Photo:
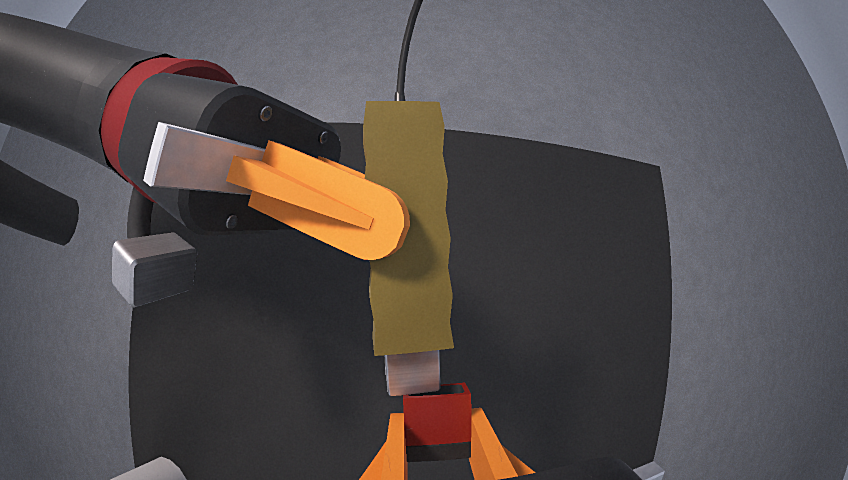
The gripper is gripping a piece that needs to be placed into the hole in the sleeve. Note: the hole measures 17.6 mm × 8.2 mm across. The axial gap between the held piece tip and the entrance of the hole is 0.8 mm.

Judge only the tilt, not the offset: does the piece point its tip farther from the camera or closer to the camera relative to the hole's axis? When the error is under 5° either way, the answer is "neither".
Farther
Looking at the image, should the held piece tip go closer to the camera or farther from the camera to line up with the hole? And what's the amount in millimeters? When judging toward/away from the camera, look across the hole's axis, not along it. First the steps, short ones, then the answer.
Tip at [413, 389], hole at [435, 390]
Gap along the axis ≈ 0.8 mm
Pushed straight in, it lands at [413, 391]
Its miss has a component of 0.1 px farther from the camera
Scale that way ≈ 1.07 px/mm
Offset = 0.1 / 1.07 = 0.1 mm
So: Closer, 0.1 mm
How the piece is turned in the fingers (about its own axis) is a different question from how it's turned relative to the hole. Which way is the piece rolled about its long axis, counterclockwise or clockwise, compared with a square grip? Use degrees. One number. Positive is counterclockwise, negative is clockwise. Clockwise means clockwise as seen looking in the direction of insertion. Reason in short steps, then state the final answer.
Across its tip, its midline runs from [388, 391] to [437, 386]
Square in the fingers, that would run from [390, 386] to [437, 391]
So it's rolled about 26° counterclockwise
So: 26
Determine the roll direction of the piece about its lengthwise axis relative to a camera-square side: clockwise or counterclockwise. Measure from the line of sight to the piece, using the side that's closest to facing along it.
Counterclockwise
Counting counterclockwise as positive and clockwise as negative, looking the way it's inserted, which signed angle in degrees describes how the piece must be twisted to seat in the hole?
-7°
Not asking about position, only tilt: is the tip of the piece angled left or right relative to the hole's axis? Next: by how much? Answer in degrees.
0°
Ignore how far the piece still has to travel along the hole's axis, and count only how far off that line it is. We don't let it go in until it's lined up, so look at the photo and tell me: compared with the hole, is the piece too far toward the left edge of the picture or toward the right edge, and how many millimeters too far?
Toward the left edge, 7.1 mm
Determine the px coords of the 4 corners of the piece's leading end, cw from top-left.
[387, 386], [435, 381], [439, 390], [389, 396]
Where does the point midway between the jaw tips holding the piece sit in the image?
[418, 234]
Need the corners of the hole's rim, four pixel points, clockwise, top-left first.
[408, 387], [461, 384], [465, 392], [408, 396]
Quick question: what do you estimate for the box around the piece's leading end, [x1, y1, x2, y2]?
[387, 381, 439, 396]
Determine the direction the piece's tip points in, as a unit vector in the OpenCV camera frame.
[0.04, 1.00, 0.02]
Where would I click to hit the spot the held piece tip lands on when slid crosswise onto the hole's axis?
[435, 388]
